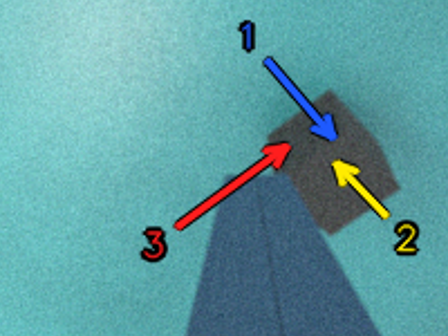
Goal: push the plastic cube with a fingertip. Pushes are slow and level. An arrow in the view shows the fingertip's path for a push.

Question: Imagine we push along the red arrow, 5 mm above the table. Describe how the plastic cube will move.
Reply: It slides, and turns clockwise by about 35° (seen from above).
